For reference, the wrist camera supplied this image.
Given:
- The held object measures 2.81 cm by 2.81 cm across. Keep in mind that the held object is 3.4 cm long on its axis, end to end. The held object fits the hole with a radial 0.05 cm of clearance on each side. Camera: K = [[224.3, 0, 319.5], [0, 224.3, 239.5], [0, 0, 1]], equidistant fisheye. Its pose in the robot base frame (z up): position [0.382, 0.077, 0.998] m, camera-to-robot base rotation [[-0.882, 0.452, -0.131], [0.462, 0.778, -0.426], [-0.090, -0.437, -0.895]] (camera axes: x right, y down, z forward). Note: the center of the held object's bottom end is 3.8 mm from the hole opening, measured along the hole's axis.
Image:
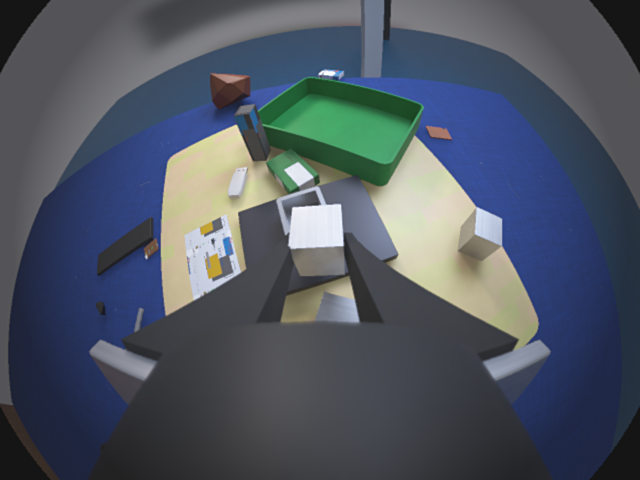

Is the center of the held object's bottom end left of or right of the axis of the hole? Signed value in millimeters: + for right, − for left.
5.2
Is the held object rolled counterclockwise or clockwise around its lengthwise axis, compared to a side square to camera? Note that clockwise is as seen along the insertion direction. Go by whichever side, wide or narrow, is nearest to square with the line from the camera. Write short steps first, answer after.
Across its lower end, its midline runs from x=301, y=257 to x=343, y=255
Square to the camera, that would run from x=301, y=260 to x=343, y=251
So it's rolled about 11° clockwise
Answer: Clockwise
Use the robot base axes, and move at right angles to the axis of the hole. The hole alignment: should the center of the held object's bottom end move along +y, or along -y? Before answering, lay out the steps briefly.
Move right ≈ -5.2 mm, along [-0.97, 0.24, 0.00]
Move farther from the camera ≈ 43.0 mm, along [-0.24, -0.97, 0.00]
y: -5.2 × 0.24 + 43.0 × -0.97 = -43.0 mm
Answer: -y
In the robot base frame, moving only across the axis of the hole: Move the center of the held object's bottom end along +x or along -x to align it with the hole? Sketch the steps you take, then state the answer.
Move right ≈ -5.2 mm, along [-0.97, 0.24, 0.00]
Move farther from the camera ≈ 43.0 mm, along [-0.24, -0.97, 0.00]
x: -5.2 × -0.97 + 43.0 × -0.24 = -5.3 mm
Answer: -x
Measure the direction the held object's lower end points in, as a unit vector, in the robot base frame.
[0.04, 0.13, -0.99]
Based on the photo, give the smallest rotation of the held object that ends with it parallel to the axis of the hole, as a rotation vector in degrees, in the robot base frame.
[-7, 2, 0]
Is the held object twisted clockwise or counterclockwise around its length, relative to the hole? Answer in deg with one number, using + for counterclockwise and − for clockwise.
-17
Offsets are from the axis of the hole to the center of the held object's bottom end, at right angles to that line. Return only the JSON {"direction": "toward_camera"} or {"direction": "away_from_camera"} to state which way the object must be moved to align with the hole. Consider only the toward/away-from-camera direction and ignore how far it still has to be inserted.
{"direction": "away_from_camera"}
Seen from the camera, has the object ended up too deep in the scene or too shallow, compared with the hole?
Too shallow
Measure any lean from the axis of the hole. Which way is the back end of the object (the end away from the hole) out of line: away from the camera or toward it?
Away from the camera
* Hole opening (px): x=302, y=209
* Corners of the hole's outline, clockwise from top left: x=281, y=200, x=315, y=190, x=326, y=218, x=289, y=230
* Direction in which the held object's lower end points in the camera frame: [0.11, 0.55, 0.83]
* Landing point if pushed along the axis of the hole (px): x=322, y=258
